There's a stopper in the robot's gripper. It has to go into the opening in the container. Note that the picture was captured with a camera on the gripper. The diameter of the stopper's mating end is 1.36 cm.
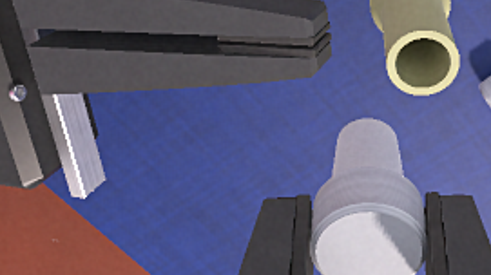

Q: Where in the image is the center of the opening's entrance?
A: (423, 63)

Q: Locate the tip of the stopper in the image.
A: (367, 143)

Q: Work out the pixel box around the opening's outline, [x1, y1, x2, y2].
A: [395, 38, 450, 88]

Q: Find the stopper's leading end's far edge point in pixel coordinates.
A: (371, 167)

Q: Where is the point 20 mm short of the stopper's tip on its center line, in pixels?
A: (368, 210)

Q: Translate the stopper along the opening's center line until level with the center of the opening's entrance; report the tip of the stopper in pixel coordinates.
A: (363, 58)

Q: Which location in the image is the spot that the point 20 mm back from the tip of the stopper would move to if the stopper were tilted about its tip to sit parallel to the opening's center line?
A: (370, 207)

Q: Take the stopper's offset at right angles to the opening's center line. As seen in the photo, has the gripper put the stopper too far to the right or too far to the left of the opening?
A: It has put it too far to the left.

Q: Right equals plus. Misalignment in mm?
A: -14 mm

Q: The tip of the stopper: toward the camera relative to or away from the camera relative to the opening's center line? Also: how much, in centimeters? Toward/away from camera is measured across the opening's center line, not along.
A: 0.3 cm toward

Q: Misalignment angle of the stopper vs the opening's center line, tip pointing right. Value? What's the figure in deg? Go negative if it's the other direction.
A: 1

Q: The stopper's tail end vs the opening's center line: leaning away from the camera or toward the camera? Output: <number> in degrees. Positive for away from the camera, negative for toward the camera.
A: 2

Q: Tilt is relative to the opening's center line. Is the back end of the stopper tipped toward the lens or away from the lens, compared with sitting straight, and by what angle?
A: Away from the lens, 2°

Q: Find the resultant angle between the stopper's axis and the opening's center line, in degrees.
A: 2
